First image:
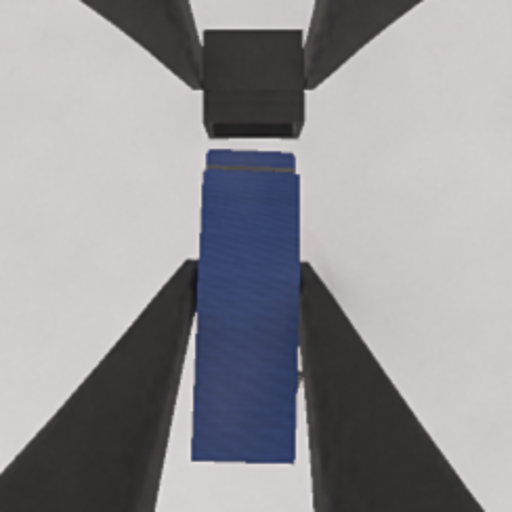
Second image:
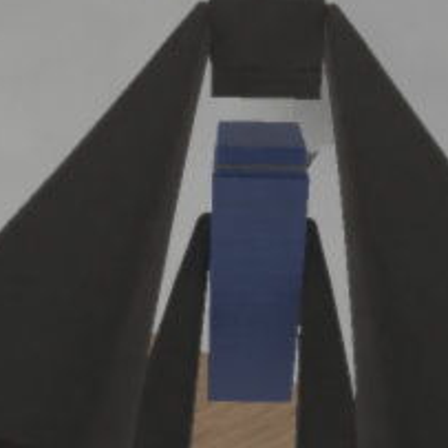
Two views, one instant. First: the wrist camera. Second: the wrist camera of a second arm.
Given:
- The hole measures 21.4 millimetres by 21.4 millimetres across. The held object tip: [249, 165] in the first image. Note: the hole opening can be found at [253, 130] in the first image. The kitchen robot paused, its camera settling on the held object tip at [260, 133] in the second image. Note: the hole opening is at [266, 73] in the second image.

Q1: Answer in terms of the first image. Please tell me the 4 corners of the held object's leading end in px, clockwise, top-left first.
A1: [208, 148], [293, 152], [285, 181], [208, 178]
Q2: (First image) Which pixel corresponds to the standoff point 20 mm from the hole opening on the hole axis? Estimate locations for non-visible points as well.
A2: [254, 206]
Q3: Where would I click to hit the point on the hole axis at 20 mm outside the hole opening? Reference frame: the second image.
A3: [265, 143]
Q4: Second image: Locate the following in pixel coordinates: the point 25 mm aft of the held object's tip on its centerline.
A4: [256, 228]
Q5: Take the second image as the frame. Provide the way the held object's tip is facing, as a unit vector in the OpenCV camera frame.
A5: [0.02, -0.98, -0.18]
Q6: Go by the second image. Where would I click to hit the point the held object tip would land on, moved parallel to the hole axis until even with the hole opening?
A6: [260, 93]
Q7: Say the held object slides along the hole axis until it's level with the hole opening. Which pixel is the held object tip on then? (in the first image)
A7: [248, 123]
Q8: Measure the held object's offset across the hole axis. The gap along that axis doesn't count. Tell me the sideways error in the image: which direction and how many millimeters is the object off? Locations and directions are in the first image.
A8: Left, 1 mm
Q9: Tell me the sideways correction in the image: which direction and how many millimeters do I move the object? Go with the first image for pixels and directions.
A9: Right, 1 mm
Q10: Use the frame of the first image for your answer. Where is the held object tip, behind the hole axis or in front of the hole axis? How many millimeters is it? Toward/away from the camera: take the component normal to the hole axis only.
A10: 10 mm in front
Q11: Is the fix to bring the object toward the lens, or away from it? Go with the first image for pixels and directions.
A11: Away from the lens, 10 mm.
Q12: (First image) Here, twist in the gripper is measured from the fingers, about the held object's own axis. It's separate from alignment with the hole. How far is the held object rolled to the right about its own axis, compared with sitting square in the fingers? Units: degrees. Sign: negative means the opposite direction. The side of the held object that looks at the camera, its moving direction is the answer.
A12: 3
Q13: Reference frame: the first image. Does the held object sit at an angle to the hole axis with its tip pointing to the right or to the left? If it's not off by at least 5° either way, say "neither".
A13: neither
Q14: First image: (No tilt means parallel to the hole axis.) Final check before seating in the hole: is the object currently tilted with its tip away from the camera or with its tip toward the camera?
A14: It is tilted with its tip 14° away from the camera.
